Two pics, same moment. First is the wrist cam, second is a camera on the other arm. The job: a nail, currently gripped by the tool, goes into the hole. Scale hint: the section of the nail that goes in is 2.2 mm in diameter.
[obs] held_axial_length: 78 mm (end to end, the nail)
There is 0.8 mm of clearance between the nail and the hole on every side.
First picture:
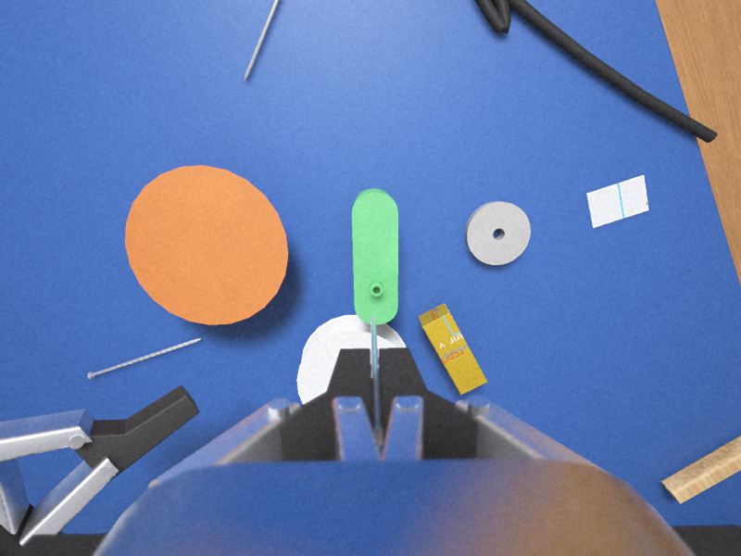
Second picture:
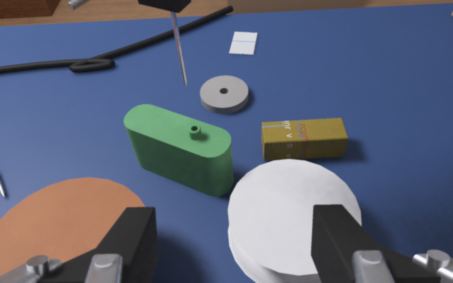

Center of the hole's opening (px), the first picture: (376, 290)
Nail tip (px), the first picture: (373, 315)
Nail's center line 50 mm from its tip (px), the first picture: (375, 375)
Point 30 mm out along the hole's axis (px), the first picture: (378, 311)
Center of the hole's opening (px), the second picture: (194, 128)
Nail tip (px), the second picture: (186, 86)
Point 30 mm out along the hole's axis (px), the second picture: (187, 86)
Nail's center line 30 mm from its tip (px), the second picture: (176, 32)
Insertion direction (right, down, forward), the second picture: [0.05, 0.66, 0.75]
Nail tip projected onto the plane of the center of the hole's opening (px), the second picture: (193, 131)
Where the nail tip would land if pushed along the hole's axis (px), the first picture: (372, 292)
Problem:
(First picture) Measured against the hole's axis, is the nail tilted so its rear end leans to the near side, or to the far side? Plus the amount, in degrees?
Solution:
0 degrees
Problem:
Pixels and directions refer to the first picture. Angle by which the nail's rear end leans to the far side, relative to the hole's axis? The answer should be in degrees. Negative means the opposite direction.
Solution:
0
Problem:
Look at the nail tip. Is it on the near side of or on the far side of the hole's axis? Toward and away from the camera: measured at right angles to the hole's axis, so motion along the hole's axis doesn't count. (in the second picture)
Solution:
Near side
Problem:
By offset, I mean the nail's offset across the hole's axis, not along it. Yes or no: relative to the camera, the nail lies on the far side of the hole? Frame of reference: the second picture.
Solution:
No
